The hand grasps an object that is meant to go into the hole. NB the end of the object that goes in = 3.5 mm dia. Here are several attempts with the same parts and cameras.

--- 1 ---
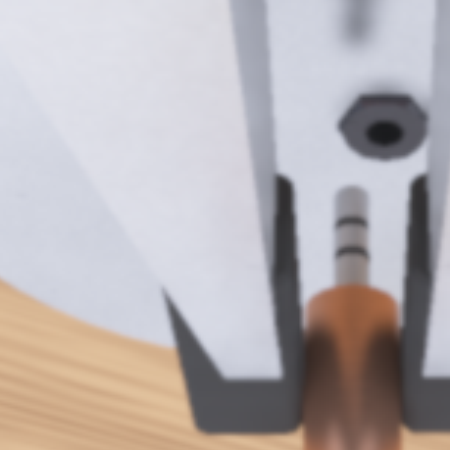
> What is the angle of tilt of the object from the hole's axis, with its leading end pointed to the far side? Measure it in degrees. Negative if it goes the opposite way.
-2.4

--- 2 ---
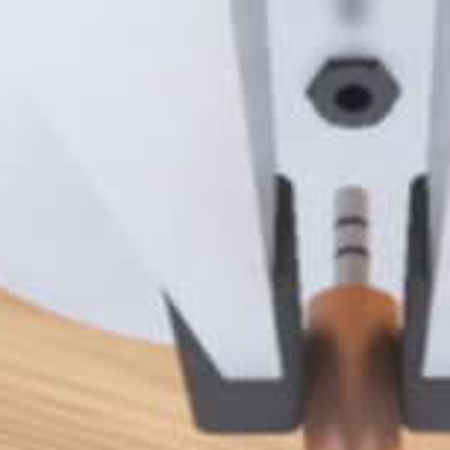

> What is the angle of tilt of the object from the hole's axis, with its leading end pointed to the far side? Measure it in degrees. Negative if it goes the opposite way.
-5.3
